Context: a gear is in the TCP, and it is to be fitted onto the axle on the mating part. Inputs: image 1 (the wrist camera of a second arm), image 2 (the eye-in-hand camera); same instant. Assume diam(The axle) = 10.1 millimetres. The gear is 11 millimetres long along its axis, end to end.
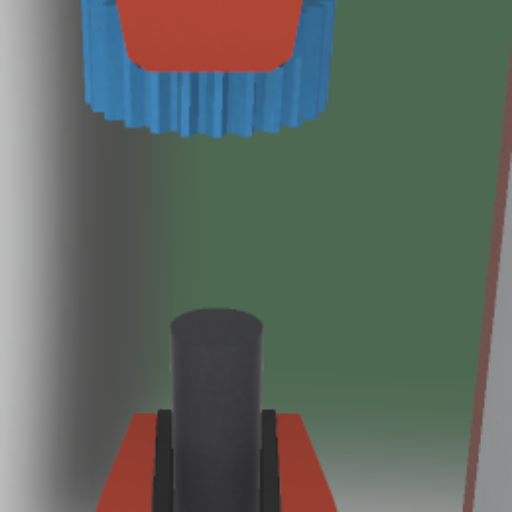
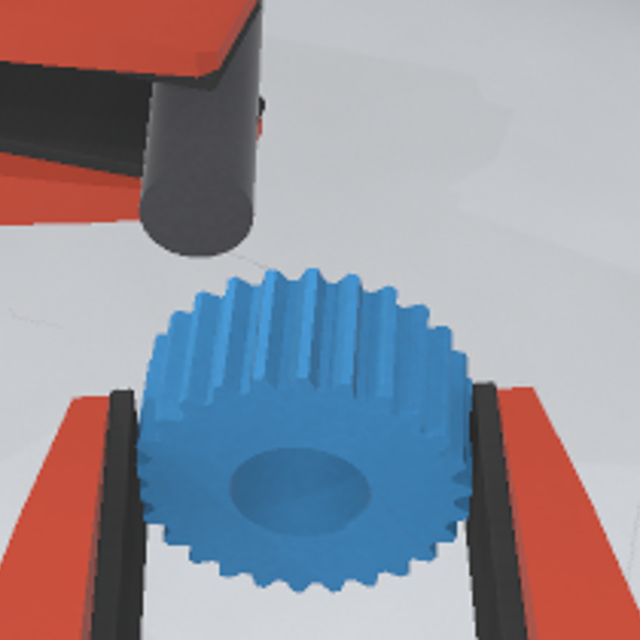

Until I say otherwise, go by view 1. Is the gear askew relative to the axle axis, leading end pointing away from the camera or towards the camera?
Away
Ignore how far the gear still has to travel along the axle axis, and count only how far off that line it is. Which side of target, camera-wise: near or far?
Far.
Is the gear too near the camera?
No
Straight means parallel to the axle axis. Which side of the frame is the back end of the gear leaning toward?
Right
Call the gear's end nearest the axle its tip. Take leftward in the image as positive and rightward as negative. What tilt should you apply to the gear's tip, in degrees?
-2°
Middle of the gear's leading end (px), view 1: (206, 97)
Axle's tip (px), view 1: (216, 327)
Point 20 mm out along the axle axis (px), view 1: (216, 141)
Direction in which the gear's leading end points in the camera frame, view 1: [-0.03, 0.83, 0.56]
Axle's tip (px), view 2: (196, 214)
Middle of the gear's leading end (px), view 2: (309, 385)
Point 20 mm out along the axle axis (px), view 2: (183, 378)
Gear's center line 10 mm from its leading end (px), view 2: (300, 484)
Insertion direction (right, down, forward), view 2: [0.01, -0.75, 0.66]
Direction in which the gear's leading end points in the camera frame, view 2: [0.07, -0.77, 0.64]
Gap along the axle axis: 22 mm
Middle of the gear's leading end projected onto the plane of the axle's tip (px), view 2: (311, 204)
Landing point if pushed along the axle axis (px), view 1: (207, 289)
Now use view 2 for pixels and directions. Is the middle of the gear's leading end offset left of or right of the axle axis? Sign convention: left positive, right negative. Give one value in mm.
-10
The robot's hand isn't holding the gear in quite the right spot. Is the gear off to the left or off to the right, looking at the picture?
It's off to the right.
